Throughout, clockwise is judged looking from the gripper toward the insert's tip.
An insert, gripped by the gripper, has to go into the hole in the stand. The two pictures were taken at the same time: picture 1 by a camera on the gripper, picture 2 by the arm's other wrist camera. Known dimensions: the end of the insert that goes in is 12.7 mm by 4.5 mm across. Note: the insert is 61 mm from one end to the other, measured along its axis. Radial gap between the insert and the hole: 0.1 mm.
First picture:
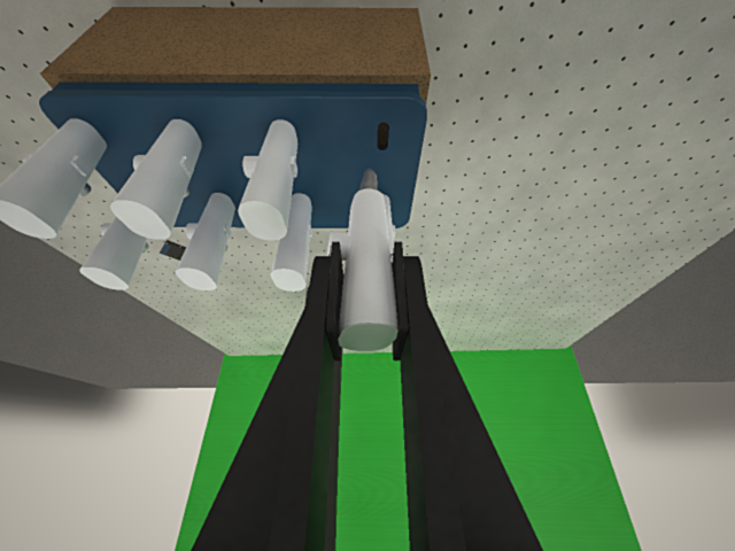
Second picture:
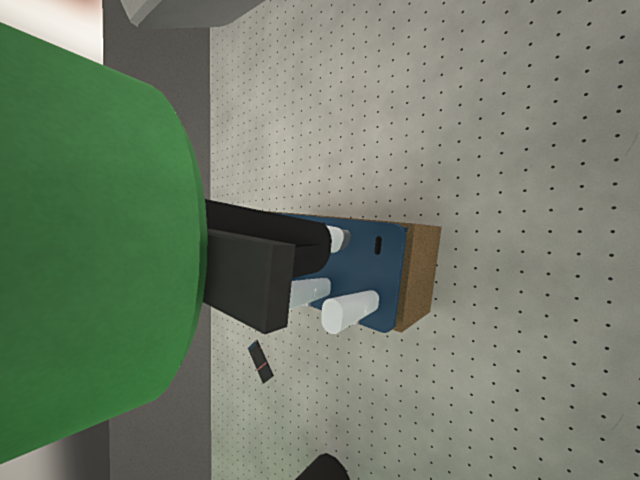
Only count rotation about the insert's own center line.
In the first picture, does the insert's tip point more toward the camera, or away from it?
away
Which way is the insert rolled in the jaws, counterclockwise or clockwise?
clockwise
